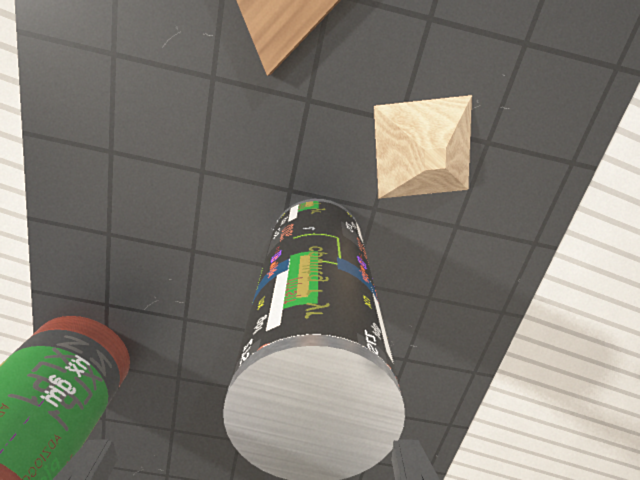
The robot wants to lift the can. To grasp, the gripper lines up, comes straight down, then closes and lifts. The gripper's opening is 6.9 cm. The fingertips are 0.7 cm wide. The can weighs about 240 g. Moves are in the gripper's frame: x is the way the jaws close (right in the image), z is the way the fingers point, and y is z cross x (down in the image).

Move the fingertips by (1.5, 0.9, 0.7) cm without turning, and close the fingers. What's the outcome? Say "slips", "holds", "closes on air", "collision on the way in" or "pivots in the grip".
closes on air
